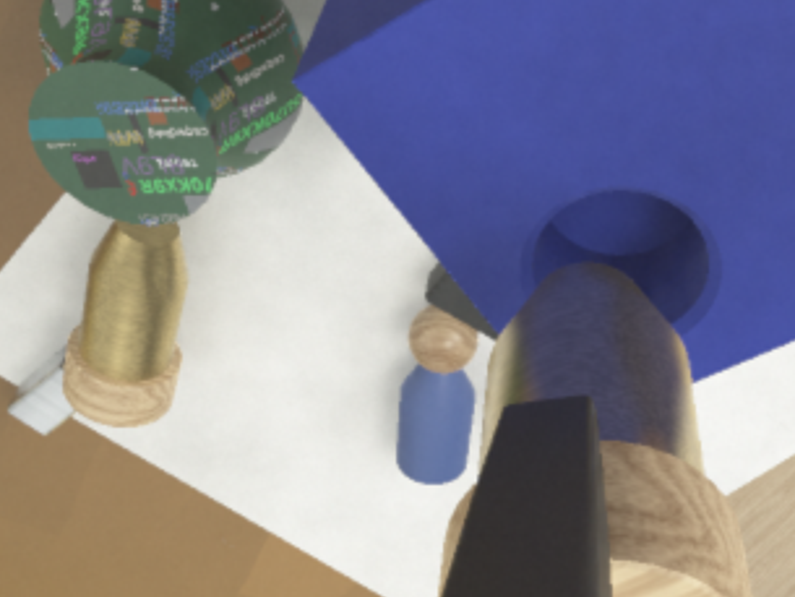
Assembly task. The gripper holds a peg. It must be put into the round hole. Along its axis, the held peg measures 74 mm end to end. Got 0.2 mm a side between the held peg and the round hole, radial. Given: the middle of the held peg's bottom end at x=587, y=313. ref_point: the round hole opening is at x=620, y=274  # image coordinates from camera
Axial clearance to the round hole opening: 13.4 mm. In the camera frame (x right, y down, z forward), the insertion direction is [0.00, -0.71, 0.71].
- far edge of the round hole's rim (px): x=619, y=344
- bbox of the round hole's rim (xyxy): [531, 197, 709, 343]
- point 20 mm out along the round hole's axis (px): x=621, y=351
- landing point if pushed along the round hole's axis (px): x=588, y=263
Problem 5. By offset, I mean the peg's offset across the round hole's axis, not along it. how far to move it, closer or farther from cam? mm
farther, 2 mm
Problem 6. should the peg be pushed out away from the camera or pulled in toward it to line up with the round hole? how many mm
pushed out away from the camera, 2 mm
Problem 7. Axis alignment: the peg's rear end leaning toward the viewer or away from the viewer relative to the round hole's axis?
toward
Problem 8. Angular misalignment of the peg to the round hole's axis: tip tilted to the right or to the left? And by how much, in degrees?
2° left
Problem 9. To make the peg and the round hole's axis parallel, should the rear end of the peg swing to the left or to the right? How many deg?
2° left
